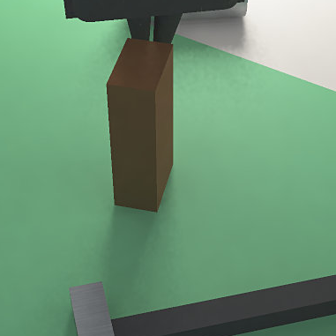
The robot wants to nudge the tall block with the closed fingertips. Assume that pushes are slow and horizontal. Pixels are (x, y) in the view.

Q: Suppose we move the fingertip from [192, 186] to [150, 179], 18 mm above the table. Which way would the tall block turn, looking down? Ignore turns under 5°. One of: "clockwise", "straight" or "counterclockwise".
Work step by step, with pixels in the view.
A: In the view, it goes mostly left.
The center of mass is at [142, 127]. Projected to the push's height, it's at [143, 166].
The push's line passes below the center of mass.
Pushing left, below the center of mass, turns it clockwise.
Answer: clockwise
